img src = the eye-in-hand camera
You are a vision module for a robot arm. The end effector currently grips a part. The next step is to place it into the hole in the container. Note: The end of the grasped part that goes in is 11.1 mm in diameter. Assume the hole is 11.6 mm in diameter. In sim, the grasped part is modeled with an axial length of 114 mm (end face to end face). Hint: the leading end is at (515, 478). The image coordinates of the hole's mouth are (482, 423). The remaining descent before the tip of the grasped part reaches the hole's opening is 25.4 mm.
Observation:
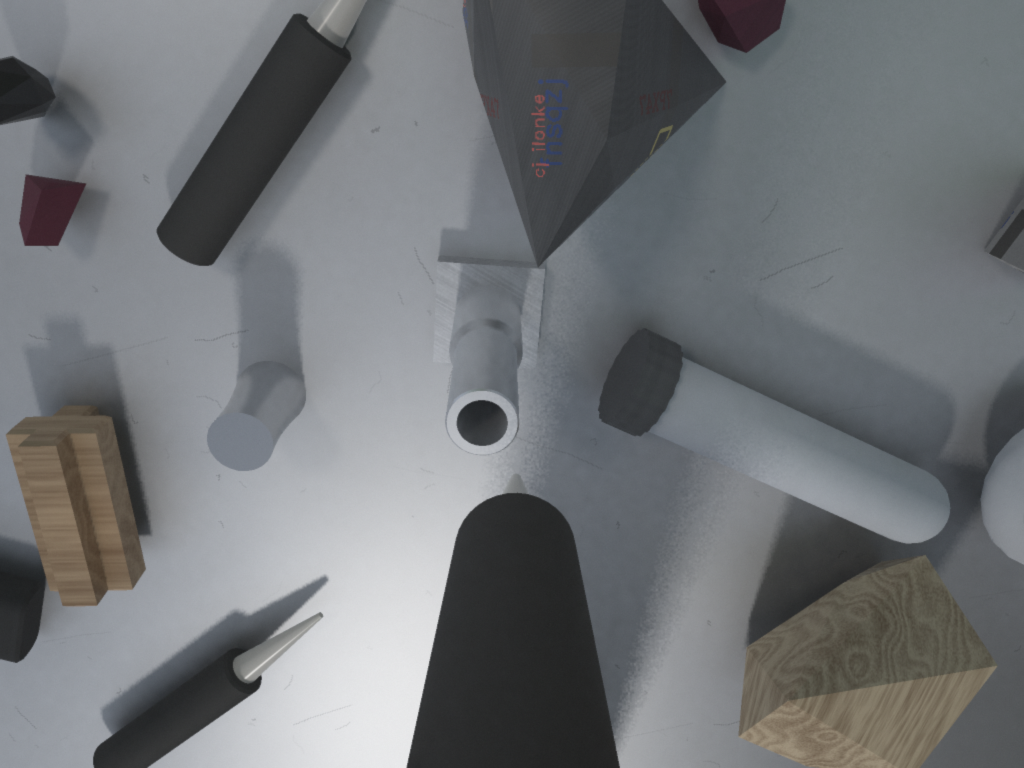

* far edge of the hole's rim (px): (482, 446)
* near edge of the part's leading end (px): (515, 473)
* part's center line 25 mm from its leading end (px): (515, 519)
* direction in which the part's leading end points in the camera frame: [0.01, -0.16, 0.99]
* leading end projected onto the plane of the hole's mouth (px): (514, 422)

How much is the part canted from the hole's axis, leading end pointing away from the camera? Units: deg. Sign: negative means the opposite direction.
14

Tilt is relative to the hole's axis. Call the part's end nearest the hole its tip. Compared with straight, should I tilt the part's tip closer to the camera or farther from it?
Closer to the camera.

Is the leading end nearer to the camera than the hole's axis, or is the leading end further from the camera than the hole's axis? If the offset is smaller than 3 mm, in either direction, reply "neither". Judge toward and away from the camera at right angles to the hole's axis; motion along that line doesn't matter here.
neither

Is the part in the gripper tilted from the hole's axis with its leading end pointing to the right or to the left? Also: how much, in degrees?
1° right
